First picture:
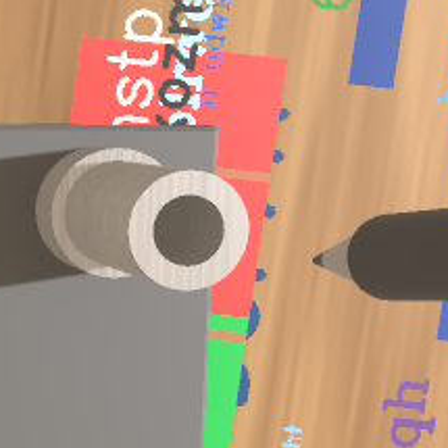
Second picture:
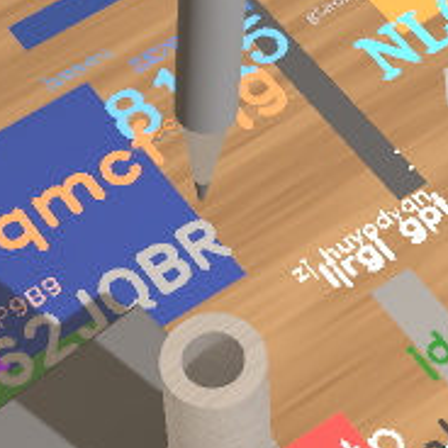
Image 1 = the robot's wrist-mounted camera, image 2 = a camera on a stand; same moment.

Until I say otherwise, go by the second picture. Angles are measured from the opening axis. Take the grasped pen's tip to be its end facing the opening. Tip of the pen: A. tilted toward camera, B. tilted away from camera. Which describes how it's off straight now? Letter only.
A
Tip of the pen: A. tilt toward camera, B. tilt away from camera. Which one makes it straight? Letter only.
B
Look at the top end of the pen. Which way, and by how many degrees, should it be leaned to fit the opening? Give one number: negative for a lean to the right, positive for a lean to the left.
+5°
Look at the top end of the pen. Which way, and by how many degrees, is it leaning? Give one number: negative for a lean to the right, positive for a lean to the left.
-5°
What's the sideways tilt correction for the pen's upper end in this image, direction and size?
Left, 5°
